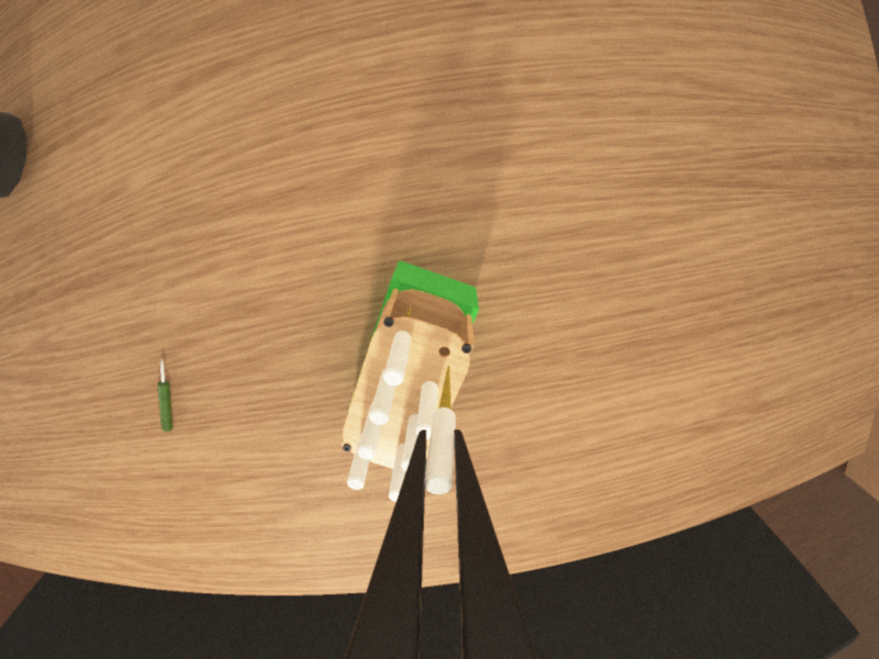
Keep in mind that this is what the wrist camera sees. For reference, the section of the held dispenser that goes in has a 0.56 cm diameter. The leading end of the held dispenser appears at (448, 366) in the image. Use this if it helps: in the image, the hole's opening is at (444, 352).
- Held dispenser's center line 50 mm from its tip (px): (443, 426)
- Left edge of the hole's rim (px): (438, 351)
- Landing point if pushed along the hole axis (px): (448, 347)
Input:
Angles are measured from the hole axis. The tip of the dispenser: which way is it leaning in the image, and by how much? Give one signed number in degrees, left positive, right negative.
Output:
-2°
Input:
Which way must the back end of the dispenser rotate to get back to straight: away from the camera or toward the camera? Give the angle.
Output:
Away from the camera, 2°
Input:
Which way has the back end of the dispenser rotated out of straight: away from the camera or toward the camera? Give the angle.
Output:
Toward the camera, 2°
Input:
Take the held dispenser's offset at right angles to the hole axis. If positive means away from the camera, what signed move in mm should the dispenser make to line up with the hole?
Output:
+3 mm
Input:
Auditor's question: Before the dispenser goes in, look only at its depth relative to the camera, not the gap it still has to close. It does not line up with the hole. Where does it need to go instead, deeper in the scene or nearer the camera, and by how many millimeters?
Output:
Deeper in the scene, 3 mm
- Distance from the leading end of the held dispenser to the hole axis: 4 mm
